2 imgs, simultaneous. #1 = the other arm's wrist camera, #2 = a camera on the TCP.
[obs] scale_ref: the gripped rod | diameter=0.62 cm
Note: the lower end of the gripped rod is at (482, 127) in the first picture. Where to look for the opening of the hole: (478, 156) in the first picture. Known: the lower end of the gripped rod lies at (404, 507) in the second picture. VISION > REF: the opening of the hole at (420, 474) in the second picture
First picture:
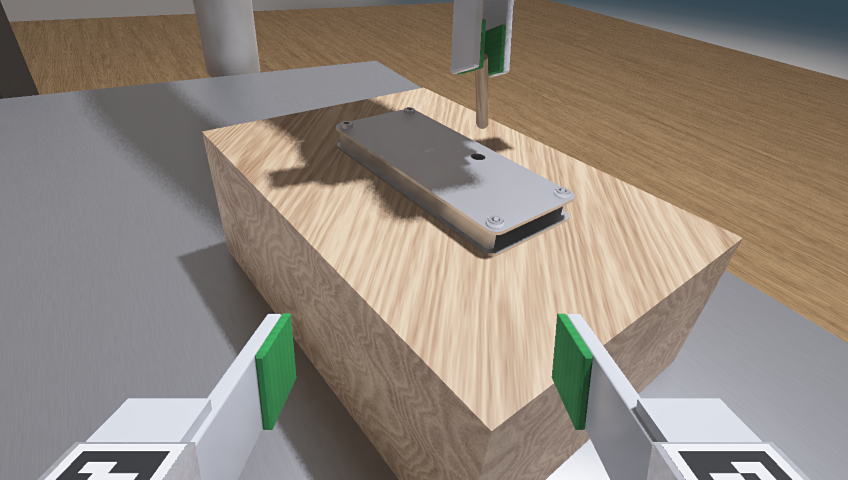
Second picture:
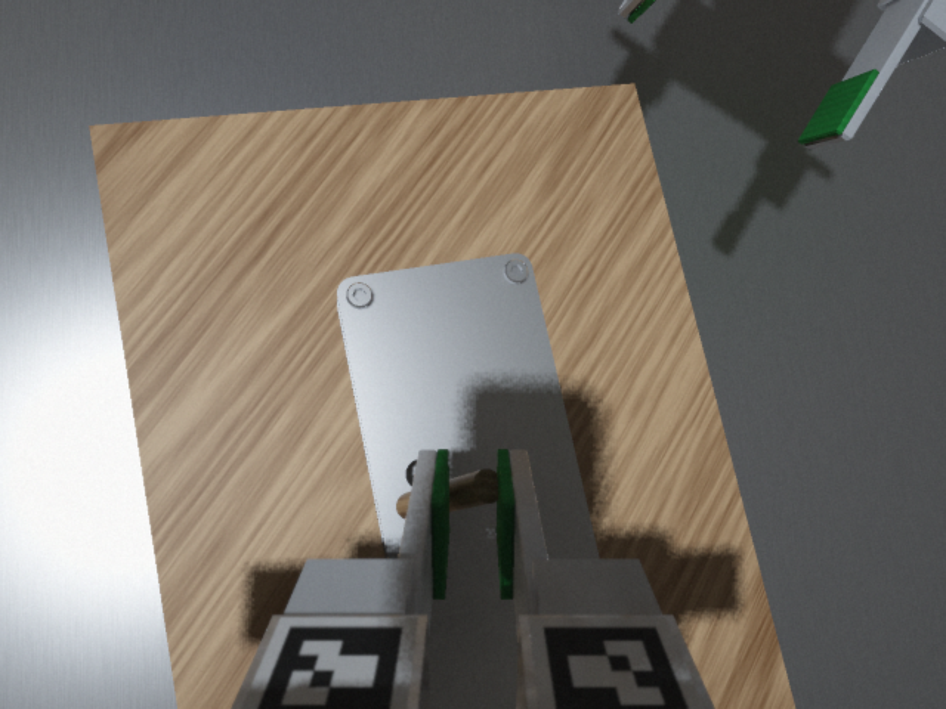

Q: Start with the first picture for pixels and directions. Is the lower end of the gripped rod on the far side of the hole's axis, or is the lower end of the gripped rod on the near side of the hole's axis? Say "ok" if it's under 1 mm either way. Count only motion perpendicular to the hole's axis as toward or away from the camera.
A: Far side
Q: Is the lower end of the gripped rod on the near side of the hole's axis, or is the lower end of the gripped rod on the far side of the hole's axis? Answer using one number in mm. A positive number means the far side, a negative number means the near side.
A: 9
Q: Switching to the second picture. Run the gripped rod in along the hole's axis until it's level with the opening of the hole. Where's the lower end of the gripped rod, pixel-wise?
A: (399, 503)
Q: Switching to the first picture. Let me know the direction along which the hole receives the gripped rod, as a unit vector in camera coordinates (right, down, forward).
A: [-0.06, 0.81, 0.58]
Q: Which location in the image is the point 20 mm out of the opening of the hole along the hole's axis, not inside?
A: (483, 119)
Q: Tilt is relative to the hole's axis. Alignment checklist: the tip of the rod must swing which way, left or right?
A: left
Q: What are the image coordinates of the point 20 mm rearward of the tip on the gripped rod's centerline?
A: (481, 94)
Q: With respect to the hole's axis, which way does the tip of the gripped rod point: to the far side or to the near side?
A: Far side
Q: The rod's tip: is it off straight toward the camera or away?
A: Away, by 17°.
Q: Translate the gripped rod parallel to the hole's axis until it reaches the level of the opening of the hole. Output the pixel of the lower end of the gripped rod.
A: (479, 149)
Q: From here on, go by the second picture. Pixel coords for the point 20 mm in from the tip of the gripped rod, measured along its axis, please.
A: (442, 497)
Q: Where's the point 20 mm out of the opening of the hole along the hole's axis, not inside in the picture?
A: (432, 476)
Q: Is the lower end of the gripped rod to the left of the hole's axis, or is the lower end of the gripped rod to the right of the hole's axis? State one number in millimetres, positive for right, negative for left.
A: -5
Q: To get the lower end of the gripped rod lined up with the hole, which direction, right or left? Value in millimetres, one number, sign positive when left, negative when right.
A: -5
